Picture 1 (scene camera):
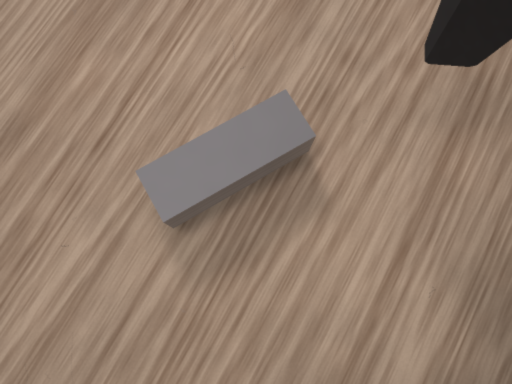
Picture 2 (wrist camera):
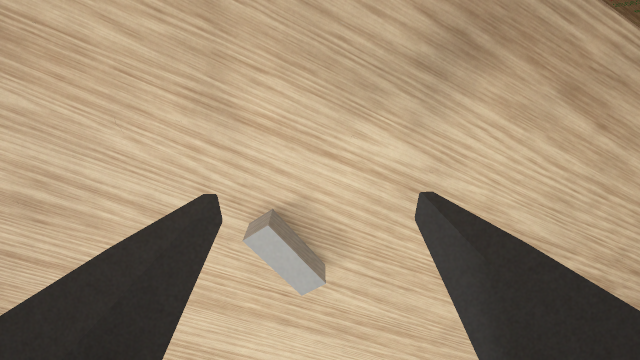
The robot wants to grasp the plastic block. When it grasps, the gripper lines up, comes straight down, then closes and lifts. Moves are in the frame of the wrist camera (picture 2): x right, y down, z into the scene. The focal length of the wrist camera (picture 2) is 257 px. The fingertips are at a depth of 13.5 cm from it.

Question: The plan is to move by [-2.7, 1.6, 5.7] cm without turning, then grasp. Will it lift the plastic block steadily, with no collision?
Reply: No.

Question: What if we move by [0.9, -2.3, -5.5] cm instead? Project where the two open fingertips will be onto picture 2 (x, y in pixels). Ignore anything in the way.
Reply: [179, 152] and [510, 149]

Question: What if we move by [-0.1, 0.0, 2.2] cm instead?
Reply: [232, 203] and [400, 201]
